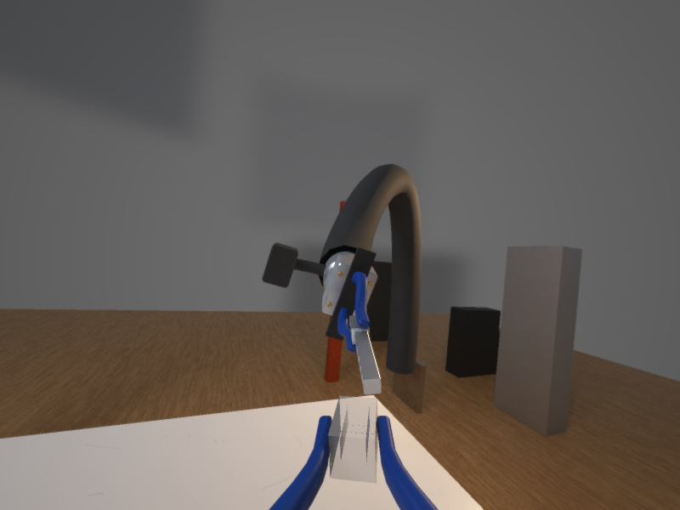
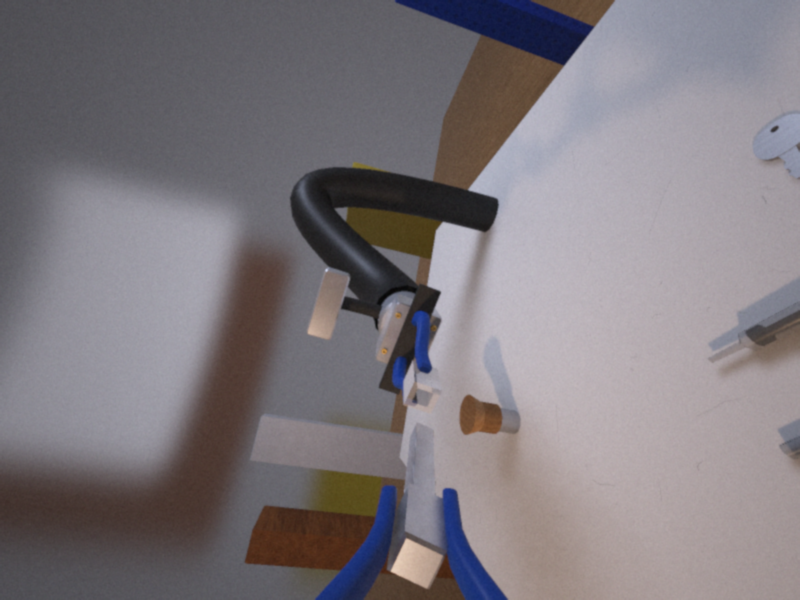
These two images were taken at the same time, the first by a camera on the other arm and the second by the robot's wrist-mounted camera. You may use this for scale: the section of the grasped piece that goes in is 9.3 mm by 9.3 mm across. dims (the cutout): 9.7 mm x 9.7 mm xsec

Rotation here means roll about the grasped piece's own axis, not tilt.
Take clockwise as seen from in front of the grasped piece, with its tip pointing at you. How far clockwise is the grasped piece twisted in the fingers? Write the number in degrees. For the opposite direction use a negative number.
-23.6
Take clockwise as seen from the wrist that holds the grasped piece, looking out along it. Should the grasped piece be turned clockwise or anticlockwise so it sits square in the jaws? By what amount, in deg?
anticlockwise, 23.6 degrees
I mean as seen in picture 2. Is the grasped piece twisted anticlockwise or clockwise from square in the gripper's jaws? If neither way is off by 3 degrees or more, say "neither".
clockwise
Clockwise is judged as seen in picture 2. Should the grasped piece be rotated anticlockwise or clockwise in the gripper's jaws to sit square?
anticlockwise
